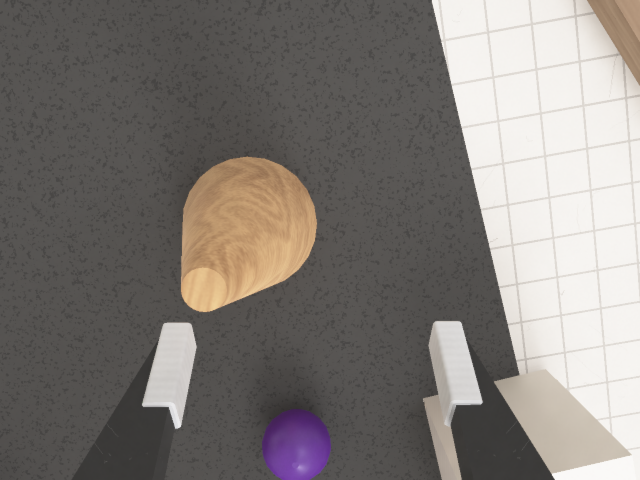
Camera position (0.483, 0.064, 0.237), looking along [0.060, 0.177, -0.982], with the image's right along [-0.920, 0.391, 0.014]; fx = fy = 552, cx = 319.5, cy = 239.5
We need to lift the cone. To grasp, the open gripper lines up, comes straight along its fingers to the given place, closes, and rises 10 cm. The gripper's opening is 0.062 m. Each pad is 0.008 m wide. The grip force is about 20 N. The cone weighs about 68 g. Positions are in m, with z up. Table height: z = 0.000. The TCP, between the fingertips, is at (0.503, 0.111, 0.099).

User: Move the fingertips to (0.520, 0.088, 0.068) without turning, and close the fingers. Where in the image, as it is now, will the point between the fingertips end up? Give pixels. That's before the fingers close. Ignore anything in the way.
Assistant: (234, 254)

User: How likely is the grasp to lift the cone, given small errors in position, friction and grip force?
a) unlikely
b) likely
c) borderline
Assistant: b

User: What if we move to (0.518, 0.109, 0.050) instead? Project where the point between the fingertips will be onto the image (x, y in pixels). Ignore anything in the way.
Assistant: (270, 294)

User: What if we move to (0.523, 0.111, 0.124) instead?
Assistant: (231, 405)

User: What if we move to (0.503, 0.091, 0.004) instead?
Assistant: (293, 213)
